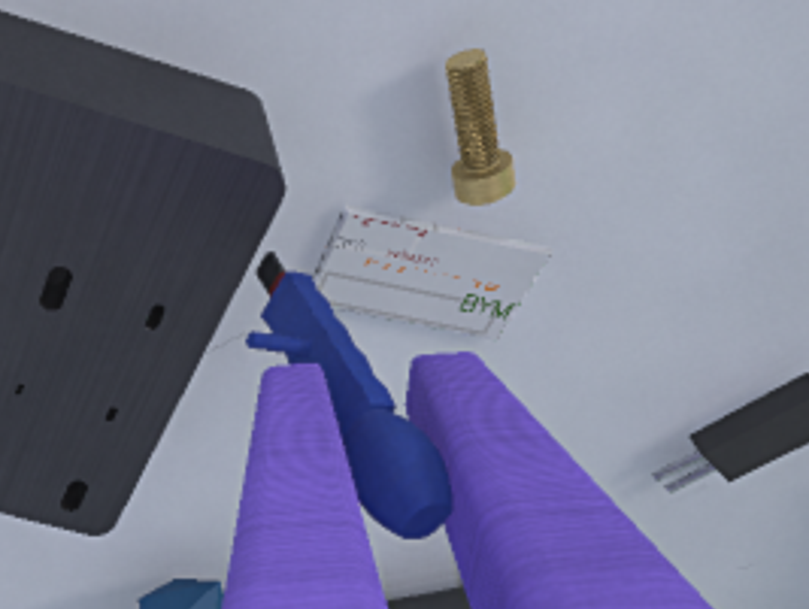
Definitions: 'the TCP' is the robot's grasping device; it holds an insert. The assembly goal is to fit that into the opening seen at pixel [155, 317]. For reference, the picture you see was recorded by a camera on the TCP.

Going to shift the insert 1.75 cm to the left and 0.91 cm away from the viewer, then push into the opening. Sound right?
No. Tilt the insert's back end 14° to the left and 8° toward the viewer, pivoting on its leading end. Roll it 3° anticlockwise, as seen from its back end. Then make that move, and slide it straight in.

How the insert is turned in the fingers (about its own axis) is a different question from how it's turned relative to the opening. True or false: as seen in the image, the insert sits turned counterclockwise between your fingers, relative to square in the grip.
False

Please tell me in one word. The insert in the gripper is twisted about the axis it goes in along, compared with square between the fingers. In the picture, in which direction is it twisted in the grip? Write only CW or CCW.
CW
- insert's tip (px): (264, 263)
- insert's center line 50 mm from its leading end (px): (424, 520)
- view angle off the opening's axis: 34°
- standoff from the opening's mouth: 0.32 cm
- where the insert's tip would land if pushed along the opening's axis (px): (262, 252)
